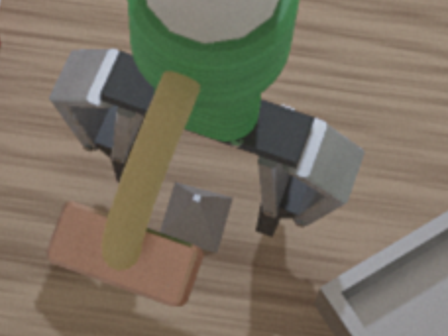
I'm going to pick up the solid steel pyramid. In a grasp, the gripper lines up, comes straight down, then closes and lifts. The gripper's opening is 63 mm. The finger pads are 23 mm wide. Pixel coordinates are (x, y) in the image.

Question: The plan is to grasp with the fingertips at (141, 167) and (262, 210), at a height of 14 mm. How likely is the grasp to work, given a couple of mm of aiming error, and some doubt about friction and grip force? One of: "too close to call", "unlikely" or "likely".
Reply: too close to call
